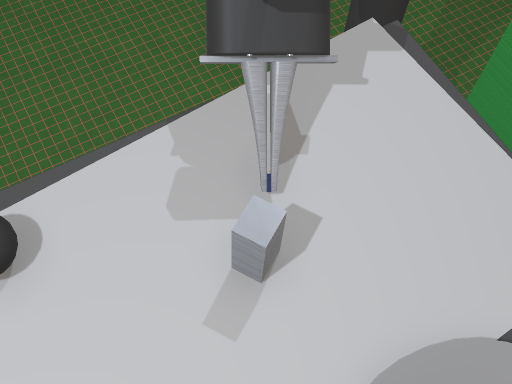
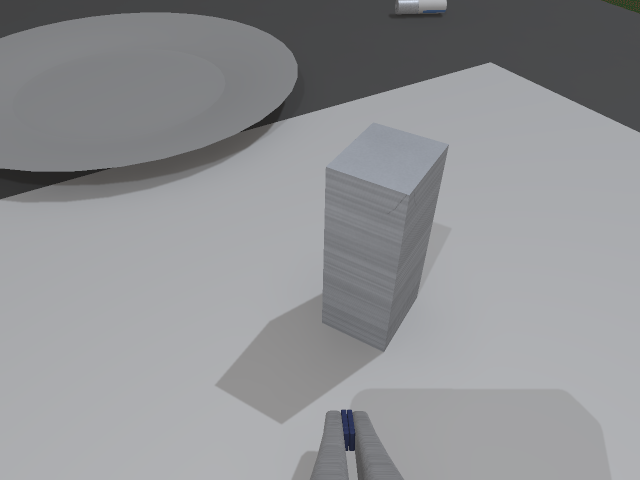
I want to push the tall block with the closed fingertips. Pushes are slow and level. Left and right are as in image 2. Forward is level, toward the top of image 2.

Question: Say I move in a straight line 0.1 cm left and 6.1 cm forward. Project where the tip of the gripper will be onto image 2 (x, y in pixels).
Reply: (337, 282)

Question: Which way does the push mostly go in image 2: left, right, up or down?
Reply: up

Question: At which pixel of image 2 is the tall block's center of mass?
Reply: (378, 242)

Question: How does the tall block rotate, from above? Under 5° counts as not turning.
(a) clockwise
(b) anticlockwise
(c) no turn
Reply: a

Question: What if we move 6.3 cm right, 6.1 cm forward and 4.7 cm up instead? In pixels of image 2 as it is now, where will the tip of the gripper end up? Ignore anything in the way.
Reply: (520, 194)

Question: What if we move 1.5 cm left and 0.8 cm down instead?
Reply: (300, 429)

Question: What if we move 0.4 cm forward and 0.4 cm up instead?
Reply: (346, 401)
